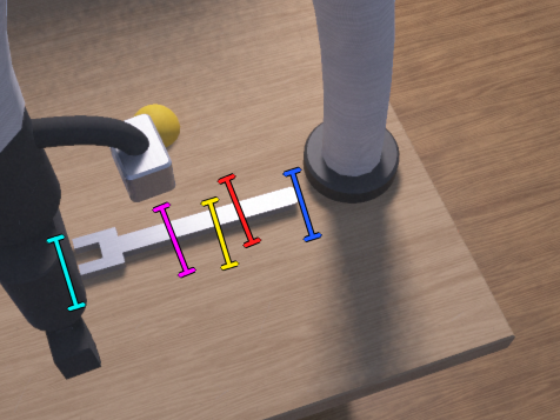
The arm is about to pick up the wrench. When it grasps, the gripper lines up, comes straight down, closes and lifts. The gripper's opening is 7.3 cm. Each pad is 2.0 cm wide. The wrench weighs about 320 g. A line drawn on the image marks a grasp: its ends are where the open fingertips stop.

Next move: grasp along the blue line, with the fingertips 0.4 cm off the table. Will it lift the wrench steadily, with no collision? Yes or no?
No
